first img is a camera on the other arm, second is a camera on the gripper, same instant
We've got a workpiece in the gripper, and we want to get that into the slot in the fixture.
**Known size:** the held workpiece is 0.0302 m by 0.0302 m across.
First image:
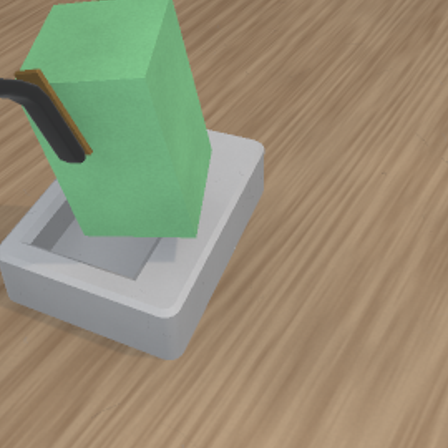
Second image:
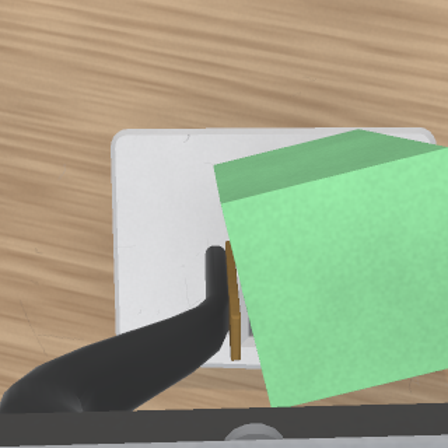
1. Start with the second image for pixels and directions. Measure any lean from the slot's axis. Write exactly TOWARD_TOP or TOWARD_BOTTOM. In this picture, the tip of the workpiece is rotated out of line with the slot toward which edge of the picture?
TOWARD_TOP
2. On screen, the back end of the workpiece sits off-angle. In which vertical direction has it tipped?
Down
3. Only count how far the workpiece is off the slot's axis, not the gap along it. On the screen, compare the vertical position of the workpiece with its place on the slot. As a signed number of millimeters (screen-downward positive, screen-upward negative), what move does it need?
+12 mm
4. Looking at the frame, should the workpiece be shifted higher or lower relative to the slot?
Lower
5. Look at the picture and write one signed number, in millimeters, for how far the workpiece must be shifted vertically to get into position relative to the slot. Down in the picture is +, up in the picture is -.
+12 mm
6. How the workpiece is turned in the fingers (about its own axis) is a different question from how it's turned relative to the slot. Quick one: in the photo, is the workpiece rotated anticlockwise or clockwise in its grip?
It's rotated anticlockwise in its grip.
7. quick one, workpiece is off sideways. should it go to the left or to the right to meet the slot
to the right
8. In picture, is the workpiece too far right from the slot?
No
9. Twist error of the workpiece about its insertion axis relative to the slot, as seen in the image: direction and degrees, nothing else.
counterclockwise 13°
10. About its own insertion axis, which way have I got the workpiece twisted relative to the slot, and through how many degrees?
Counterclockwise, through 13 degrees.
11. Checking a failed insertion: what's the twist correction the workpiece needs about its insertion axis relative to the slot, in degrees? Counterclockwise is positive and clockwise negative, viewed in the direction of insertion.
-13°
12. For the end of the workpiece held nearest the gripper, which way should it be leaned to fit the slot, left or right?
left
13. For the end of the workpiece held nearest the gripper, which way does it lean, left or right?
right
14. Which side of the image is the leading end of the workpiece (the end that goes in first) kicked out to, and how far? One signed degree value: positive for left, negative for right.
9°
